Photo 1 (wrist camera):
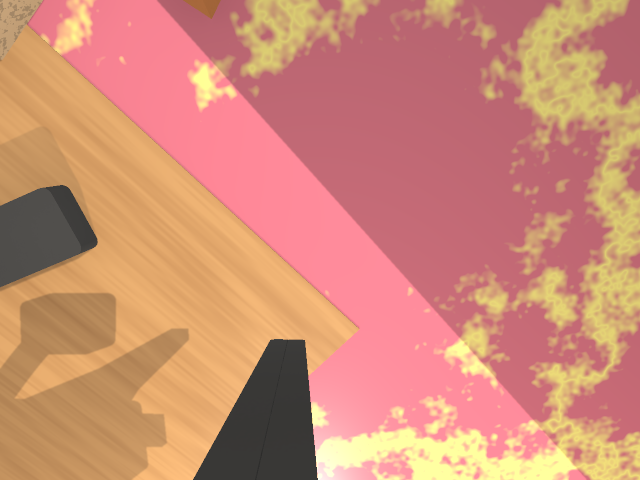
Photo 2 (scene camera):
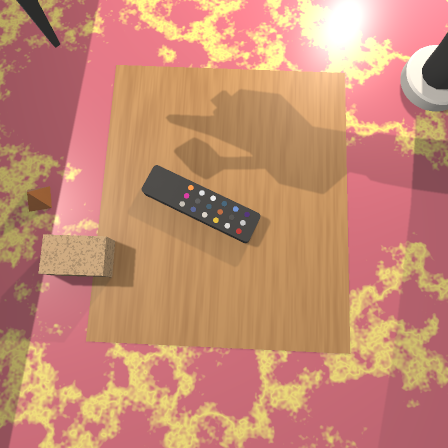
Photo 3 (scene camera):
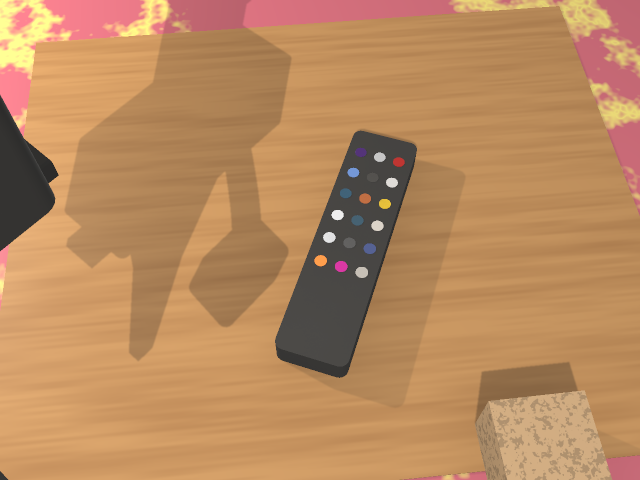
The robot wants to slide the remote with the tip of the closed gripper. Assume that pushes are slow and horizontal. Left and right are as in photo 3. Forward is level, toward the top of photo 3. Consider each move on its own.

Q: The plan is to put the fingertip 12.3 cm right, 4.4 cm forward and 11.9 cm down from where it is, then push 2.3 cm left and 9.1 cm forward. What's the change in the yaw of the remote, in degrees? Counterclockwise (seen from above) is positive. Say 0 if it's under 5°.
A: -13

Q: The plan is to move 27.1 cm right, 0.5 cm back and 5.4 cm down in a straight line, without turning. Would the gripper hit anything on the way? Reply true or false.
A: false

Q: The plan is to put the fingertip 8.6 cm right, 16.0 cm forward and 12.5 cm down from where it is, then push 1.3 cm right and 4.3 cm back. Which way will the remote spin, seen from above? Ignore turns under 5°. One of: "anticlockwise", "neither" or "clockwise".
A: anticlockwise

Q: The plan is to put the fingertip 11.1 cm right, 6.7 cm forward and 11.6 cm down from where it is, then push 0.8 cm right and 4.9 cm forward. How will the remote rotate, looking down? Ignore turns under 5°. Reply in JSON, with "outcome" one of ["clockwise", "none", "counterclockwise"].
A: {"outcome": "none"}

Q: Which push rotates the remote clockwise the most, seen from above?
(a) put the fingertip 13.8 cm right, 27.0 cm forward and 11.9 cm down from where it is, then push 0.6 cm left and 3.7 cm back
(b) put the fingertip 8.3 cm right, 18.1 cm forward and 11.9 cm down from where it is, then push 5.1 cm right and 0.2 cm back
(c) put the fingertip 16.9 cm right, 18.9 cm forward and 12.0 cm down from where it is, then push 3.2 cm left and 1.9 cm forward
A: (b)

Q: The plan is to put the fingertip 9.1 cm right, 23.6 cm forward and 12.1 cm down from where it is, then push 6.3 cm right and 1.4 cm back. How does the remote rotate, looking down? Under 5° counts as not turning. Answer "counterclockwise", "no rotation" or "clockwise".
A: clockwise

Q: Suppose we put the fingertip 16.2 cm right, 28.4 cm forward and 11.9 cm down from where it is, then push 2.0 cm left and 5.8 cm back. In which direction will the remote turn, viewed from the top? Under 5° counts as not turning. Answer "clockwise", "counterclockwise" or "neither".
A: neither
